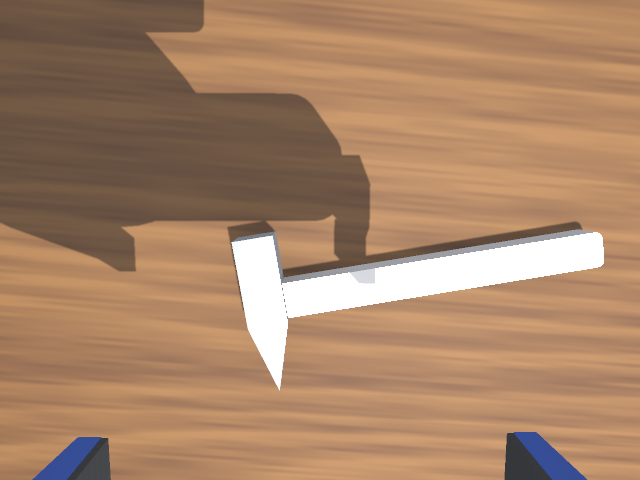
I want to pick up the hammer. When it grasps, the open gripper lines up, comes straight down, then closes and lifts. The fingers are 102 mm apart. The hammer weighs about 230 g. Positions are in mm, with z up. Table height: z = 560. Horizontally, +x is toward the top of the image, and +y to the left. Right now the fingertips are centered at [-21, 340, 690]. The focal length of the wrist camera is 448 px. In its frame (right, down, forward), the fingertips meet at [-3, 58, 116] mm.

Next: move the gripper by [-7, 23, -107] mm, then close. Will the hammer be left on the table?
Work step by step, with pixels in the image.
Open fingertips: [159, 345] and [364, 343]
Their height above the table: 23 mm
Way in: clear.
Between the pads: nothing. They close 3 mm short of it.
Answer: Yes
